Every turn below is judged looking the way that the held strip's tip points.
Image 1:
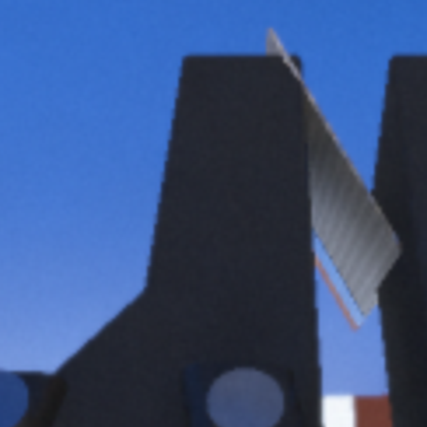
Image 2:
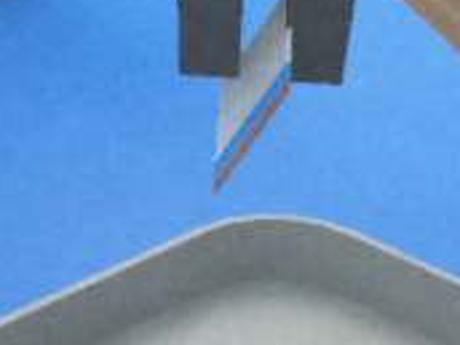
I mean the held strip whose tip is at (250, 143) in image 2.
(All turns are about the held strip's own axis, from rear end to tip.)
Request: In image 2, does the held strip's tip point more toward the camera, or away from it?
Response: toward
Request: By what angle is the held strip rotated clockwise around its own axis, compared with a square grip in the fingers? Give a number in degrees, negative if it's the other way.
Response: -28
